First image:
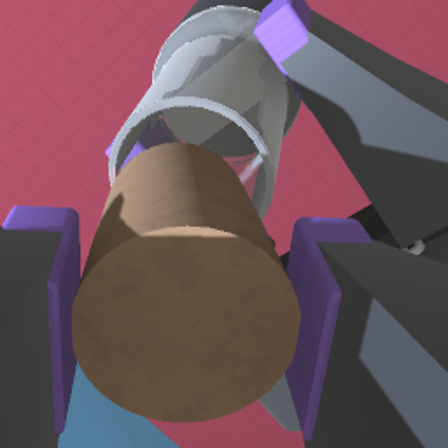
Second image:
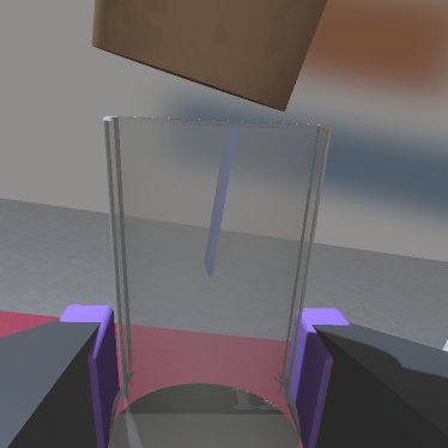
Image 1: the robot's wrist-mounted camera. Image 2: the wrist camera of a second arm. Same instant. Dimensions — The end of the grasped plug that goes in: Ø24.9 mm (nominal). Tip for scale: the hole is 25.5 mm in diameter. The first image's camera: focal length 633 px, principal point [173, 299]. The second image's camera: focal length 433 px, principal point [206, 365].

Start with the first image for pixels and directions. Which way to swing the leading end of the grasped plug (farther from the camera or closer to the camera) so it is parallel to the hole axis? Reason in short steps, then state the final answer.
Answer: Leading end at [177, 211]
30 mm back along its center line: [183, 301]
If it were straight, that would be at [132, 322]
The difference has a component of 33.6 px closer to the camera
At about 6.16 px/mm, that's 33.6 / 6.16 = 5.5 mm
Its back end leans asin(5.5 / 30) = 11° that way, so its leading end points farther from the camera
=> Closer

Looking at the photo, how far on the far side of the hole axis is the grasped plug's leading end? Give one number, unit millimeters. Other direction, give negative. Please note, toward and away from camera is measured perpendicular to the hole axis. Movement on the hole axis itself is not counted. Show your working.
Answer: The first image: leading end at [177, 211], hole at [189, 181]
The second image: leading end at [191, 80], hole at [217, 120]
Let g be the gap along the axis, d the offset away from the first image's camera, and s the offset to the right in the first image
s ≈ 0.0 mm
In the first image it looks 5.2 mm out along the axis: 0.46 g + 0.89 d = 5.2
In the second image it looks 4.0 mm out along the axis: 1.0 g = 4.0
Solving: g = 4.0 mm, d = 3.8 mm
=> 3.8

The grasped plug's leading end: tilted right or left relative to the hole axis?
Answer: Left

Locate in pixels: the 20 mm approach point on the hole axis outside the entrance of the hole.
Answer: [164, 243]

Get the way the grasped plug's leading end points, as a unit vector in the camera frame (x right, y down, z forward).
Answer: [-0.02, -0.49, 0.87]

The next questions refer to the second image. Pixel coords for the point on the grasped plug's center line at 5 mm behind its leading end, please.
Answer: [203, 28]

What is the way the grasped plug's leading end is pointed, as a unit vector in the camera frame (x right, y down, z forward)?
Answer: [-0.28, 0.81, 0.51]

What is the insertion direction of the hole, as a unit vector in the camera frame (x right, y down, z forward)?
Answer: [-0.04, 0.87, 0.50]

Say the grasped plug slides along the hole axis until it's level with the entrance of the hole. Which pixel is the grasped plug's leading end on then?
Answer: [191, 119]

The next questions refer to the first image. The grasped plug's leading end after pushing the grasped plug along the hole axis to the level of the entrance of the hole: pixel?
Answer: [181, 200]

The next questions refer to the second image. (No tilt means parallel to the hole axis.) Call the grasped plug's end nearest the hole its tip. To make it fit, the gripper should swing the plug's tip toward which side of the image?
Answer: Right

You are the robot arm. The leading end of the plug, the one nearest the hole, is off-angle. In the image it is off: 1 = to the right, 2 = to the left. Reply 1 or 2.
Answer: 2
